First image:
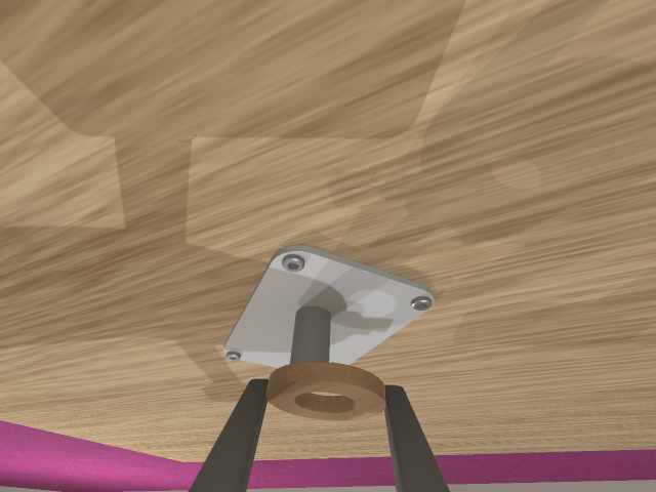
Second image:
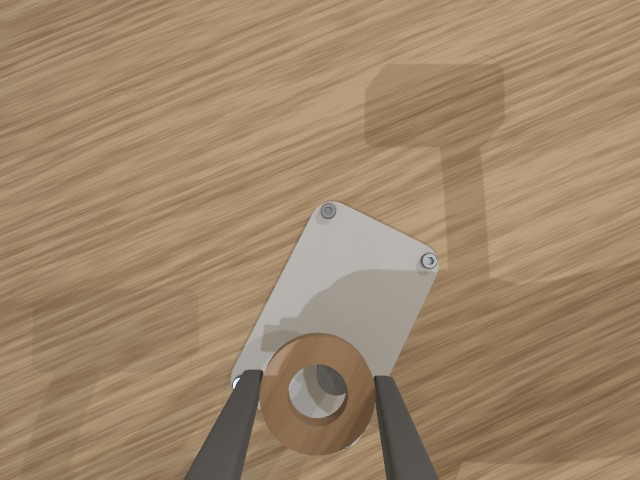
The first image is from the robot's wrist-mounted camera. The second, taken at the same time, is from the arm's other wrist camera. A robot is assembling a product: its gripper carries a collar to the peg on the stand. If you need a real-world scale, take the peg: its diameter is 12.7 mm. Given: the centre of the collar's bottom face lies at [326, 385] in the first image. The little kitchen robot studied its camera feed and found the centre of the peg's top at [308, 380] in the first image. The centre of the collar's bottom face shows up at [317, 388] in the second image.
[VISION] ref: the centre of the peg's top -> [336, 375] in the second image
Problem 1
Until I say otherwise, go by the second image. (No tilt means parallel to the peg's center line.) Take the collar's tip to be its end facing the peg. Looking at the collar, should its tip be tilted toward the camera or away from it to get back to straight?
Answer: away
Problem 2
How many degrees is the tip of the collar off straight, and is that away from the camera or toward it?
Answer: 2°, toward the camera
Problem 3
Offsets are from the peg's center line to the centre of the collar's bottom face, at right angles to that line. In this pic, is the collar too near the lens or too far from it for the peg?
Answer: Too far
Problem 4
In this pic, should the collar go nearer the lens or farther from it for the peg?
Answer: Nearer
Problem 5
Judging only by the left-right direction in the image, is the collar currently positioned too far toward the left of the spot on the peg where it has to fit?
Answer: Yes
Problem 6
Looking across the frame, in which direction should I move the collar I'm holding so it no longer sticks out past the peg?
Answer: To the right.
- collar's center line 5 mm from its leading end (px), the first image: [325, 403]
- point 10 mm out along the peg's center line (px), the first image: [305, 415]
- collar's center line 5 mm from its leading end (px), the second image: [317, 395]
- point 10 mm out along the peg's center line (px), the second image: [337, 386]
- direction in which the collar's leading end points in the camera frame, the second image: [-0.03, 0.06, 1.00]
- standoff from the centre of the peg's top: 2 mm
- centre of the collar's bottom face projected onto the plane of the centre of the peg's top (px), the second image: [317, 385]
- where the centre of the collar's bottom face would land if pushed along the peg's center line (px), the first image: [327, 377]
